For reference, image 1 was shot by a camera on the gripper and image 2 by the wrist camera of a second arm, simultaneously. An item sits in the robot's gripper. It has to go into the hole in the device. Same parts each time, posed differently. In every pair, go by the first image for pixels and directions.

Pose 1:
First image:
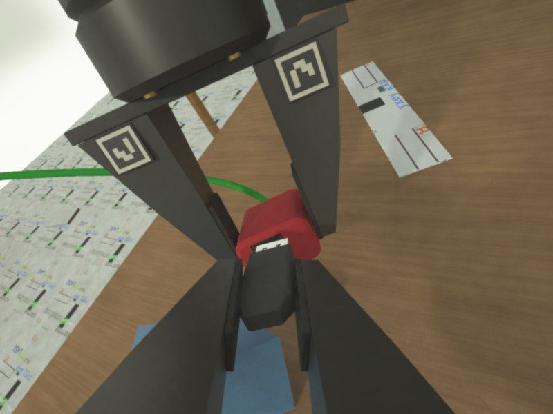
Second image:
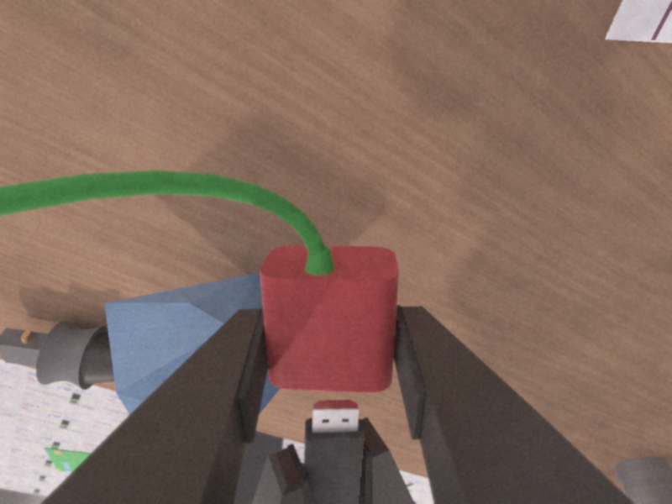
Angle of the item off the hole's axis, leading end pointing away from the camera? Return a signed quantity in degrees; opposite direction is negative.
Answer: 0.7

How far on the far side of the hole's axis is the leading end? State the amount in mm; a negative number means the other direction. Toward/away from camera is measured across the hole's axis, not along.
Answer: -3.8

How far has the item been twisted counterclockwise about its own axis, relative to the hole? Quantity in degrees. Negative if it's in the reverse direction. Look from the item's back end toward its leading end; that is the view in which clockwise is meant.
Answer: -8.4

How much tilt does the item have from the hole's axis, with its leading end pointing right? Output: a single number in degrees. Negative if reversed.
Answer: 3.6
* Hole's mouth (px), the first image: (268, 245)
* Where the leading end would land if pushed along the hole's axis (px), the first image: (274, 238)

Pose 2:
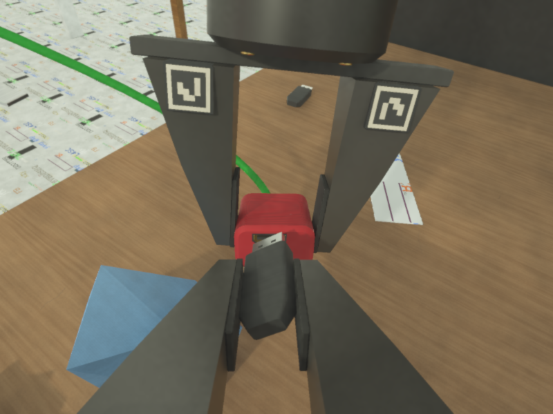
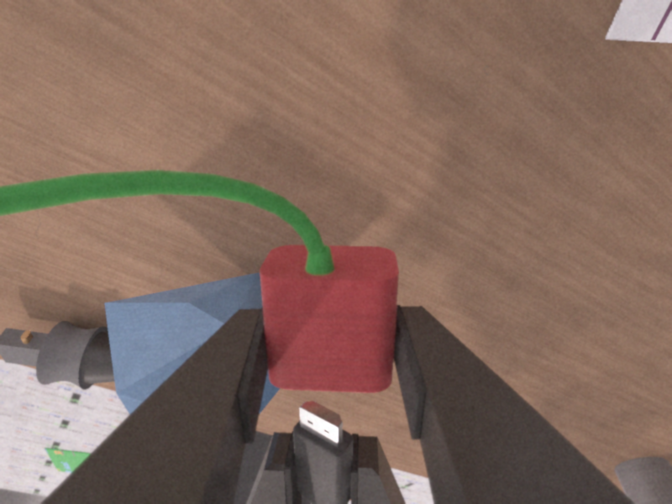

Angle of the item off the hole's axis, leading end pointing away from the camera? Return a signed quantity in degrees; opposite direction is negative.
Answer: -4.6

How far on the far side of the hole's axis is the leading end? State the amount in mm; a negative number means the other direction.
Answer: -4.2

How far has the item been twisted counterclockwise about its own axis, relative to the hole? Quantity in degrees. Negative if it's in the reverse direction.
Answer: 28.8

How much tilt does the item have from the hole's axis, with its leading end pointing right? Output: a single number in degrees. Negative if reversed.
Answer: 0.6
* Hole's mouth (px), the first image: (269, 239)
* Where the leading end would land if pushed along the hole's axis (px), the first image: (269, 231)

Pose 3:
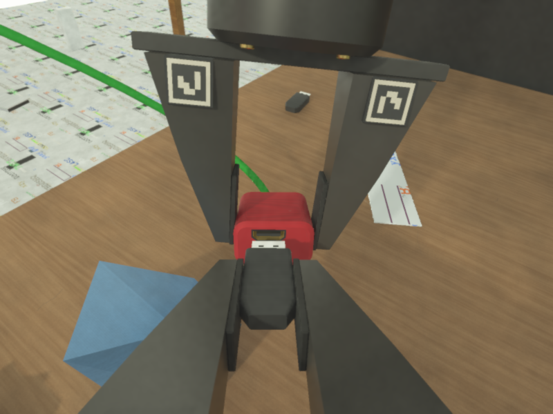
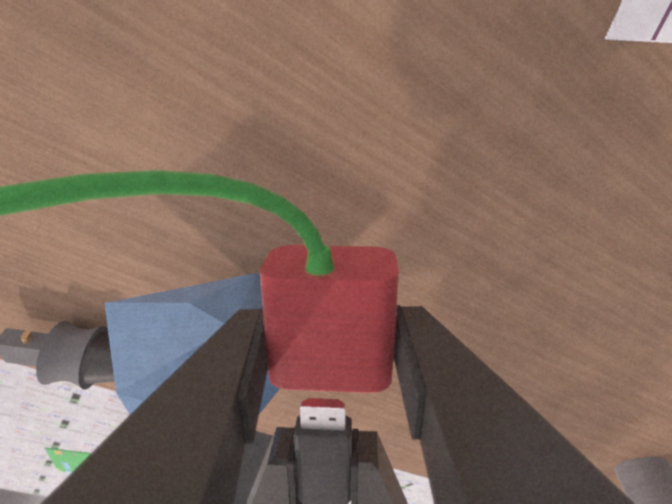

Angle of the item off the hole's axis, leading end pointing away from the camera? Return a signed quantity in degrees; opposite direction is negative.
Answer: 0.0

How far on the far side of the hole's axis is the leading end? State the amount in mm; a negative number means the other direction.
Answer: 0.0

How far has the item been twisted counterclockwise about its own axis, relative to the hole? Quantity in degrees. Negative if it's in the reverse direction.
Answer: 0.0

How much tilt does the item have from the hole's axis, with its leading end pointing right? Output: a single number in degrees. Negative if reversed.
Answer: 0.0
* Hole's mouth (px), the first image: (268, 235)
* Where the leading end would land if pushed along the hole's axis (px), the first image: (268, 235)

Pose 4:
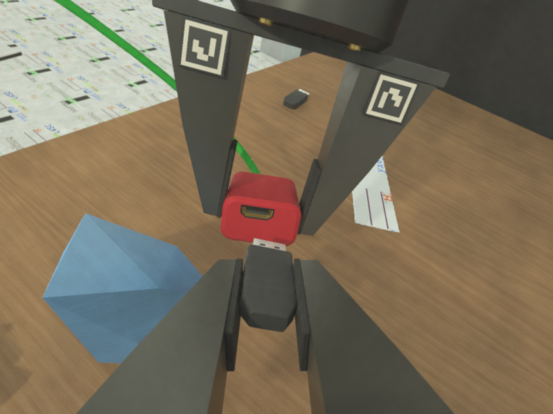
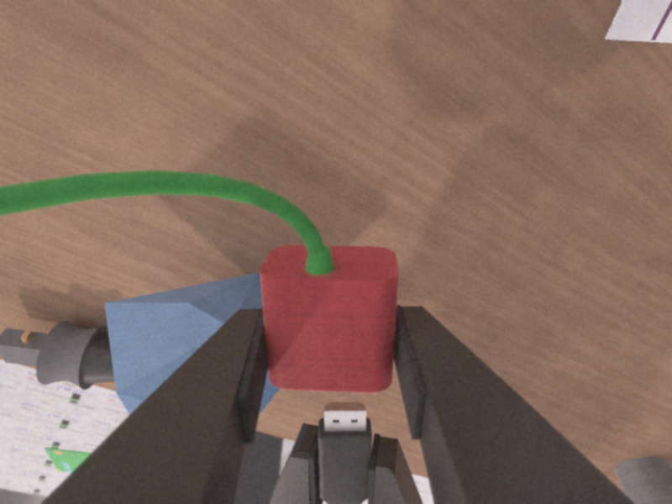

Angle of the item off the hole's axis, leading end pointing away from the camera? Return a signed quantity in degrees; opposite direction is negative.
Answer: 0.0

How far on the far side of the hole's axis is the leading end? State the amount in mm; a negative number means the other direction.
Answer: 7.7

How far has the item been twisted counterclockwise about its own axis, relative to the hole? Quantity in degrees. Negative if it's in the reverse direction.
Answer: -4.4

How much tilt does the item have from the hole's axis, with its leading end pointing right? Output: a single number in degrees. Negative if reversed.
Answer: 0.0
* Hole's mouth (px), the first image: (257, 213)
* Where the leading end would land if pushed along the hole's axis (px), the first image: (268, 227)

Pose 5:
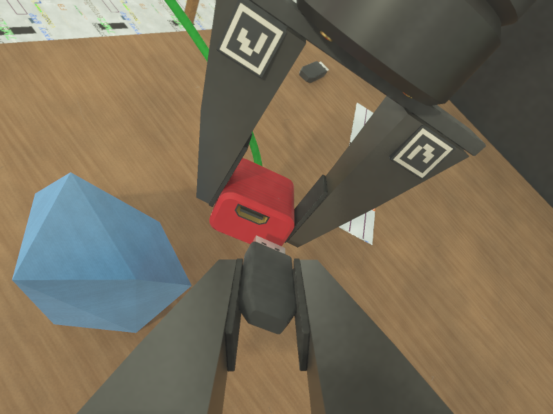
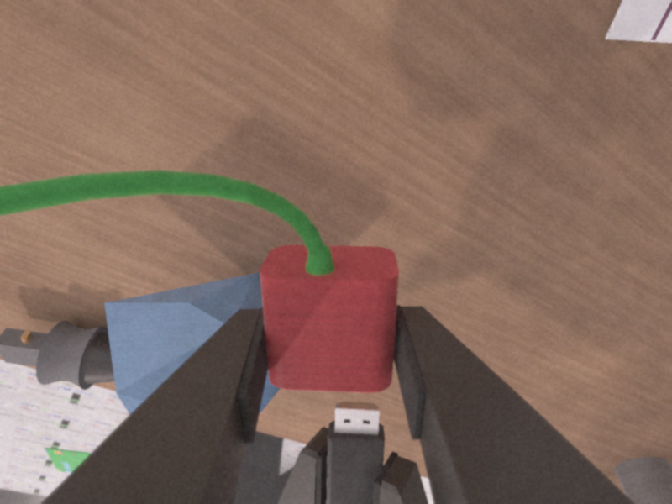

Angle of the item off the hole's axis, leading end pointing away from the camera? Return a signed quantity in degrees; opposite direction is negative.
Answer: 9.2

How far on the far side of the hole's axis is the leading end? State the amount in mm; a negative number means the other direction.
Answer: 6.2

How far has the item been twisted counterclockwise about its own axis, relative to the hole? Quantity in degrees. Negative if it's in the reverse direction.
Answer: -0.7

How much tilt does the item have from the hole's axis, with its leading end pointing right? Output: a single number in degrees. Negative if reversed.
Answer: -2.1
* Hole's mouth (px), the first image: (251, 215)
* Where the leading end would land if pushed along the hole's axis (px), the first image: (269, 229)
